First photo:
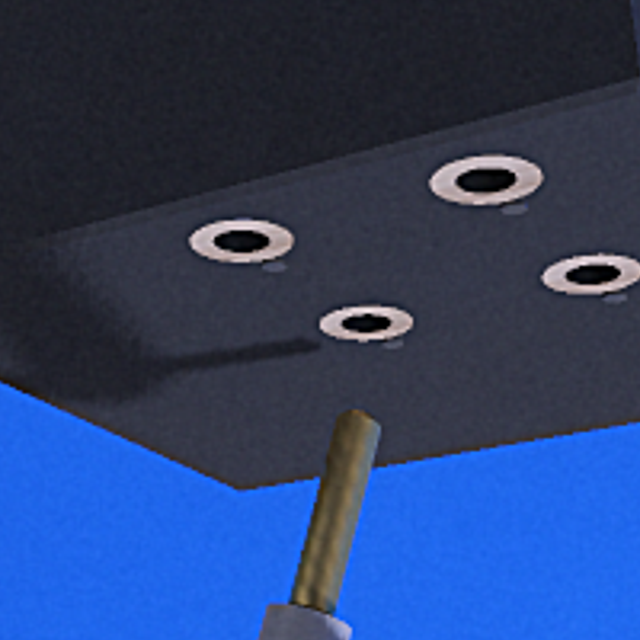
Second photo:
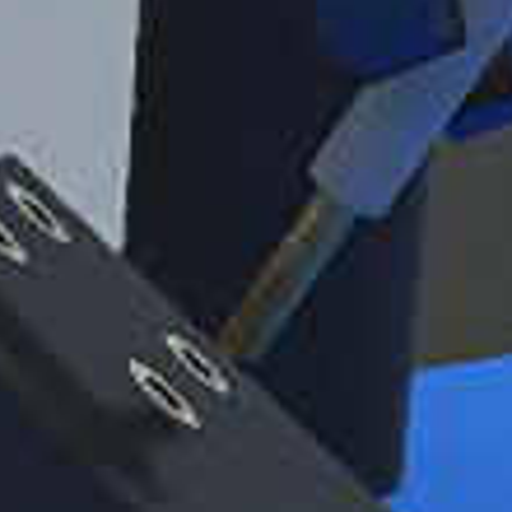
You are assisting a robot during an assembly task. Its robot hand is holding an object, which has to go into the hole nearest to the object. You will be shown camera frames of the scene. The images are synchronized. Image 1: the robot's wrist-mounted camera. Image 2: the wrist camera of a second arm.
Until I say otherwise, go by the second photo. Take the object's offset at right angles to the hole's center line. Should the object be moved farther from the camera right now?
Yes
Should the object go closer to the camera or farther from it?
Farther
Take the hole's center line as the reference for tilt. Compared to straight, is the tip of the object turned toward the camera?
No
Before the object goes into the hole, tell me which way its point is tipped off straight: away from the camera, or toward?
Away
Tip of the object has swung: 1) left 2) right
2
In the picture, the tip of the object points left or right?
right
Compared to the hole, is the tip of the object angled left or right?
Right.
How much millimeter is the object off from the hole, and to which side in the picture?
2.0 mm to the right
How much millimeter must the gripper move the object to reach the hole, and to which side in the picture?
2.0 mm to the left
